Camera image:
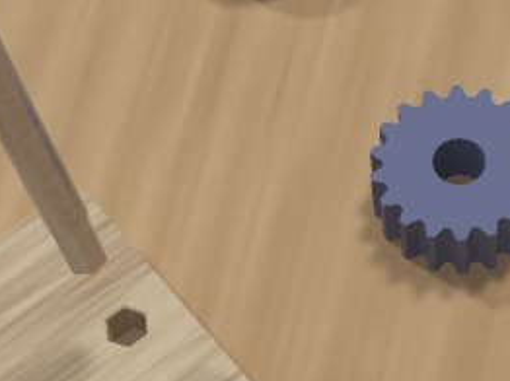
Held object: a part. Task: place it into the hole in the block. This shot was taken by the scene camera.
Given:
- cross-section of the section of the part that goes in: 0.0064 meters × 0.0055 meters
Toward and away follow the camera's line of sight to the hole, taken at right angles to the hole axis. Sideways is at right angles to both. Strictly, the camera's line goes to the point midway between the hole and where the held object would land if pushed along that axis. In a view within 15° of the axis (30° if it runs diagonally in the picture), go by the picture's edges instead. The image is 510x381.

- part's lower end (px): [88, 260]
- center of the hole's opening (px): [126, 326]
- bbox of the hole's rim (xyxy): [105, 307, 146, 345]
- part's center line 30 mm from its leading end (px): [19, 127]
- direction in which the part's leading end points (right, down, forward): [0.13, 0.53, 0.84]
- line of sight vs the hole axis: 28°
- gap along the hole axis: 18.6 mm
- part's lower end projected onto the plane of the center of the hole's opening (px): [112, 316]
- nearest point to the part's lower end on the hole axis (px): [103, 271]

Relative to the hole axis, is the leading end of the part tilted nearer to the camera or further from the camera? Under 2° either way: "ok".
nearer

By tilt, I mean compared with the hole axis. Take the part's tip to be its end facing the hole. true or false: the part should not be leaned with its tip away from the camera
false

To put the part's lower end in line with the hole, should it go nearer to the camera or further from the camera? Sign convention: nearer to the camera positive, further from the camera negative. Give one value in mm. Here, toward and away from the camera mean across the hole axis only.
2.7

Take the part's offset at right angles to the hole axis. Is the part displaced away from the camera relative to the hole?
Yes

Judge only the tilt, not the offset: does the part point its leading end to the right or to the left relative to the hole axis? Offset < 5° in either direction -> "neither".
neither

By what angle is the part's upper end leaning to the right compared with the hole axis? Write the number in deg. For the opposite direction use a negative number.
-3

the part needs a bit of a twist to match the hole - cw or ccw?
cw

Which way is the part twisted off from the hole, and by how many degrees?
Counterclockwise, 11°
